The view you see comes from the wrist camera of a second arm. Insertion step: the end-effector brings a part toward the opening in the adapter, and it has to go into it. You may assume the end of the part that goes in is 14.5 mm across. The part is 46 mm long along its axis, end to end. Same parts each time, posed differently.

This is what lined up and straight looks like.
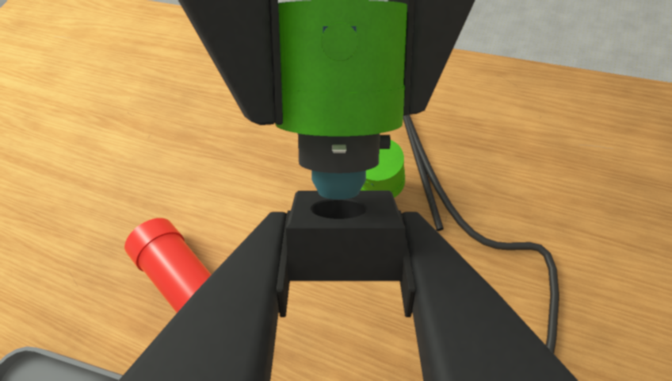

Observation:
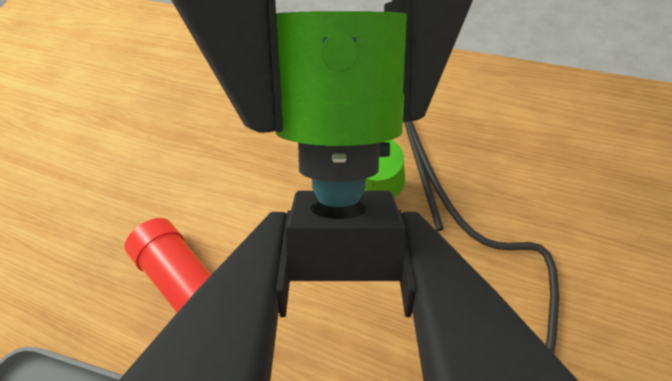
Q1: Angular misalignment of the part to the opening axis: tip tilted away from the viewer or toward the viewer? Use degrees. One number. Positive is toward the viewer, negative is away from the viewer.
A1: -0.4

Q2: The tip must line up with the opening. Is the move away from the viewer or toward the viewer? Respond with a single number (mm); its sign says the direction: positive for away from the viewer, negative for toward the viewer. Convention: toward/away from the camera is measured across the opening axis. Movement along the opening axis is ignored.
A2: 0

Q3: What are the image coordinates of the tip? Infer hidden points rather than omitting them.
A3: (338,199)

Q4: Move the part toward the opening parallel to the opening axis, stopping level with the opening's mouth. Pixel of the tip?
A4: (338,208)

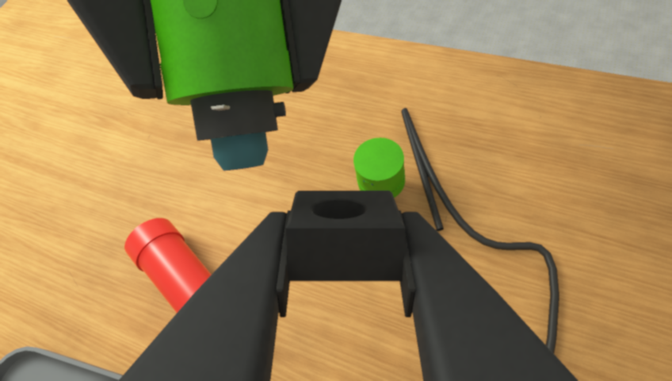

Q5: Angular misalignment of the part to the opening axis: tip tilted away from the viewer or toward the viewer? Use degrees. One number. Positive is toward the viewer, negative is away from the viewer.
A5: 11.8

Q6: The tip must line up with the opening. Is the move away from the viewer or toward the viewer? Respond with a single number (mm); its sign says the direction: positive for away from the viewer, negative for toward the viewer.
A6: -4

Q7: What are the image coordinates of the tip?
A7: (243,167)

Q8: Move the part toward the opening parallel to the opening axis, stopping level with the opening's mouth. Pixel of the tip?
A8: (246,206)
